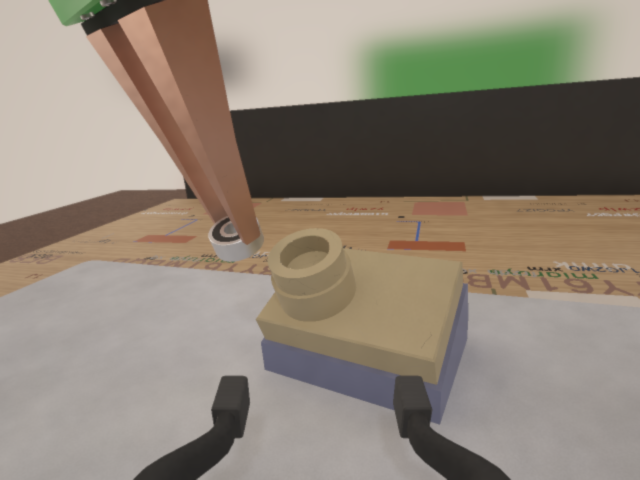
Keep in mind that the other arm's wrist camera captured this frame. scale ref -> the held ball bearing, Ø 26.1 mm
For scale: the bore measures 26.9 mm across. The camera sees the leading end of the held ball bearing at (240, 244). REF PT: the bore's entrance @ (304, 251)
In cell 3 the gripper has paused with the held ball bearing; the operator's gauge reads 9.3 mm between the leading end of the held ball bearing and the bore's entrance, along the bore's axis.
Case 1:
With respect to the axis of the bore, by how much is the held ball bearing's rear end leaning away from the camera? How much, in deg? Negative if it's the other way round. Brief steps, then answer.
If it were straight, the held ball bearing would be seen about 58° from end-on
It's seen about 54° from end-on
Its rear end leans 58 - 54 = 4° towards the camera, so its leading end points away from the camera
Answer: -4
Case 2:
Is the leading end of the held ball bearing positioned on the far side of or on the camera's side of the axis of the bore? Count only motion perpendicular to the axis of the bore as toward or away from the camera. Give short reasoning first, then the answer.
Leading end at (240, 244), bore at (304, 251)
Gap along the axis ≈ 9.3 mm
Pushed straight in, it lands at (246, 257)
Its miss has a component of 15.5 px away from the camera
Scale that way ≈ 1.09 px/mm
Offset = 15.5 / 1.09 = 14.2 mm
Answer: Far side
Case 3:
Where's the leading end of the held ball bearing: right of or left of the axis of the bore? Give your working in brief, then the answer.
Leading end at (240, 244), bore at (304, 251)
Gap along the axis ≈ 9.3 mm
Pushed straight in, it lands at (246, 257)
Its miss has a component of 56.4 px left
Scale that way ≈ 1.9 px/mm
Offset = 56.4 / 1.9 = 29.7 mm
Answer: Left
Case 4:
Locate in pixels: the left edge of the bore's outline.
(280, 261)
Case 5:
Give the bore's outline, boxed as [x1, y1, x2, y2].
[279, 235, 329, 268]
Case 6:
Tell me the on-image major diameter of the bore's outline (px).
52 px
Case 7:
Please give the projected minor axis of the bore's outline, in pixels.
31 px
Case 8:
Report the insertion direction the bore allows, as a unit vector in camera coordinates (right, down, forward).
[0.23, 0.78, 0.58]
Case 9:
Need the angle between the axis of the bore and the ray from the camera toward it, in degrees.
54°
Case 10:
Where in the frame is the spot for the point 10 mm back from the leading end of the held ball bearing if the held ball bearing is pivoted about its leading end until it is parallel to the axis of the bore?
(233, 229)
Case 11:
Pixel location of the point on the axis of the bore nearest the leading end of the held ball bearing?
(299, 237)
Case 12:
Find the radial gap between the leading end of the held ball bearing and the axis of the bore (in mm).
32.9 mm
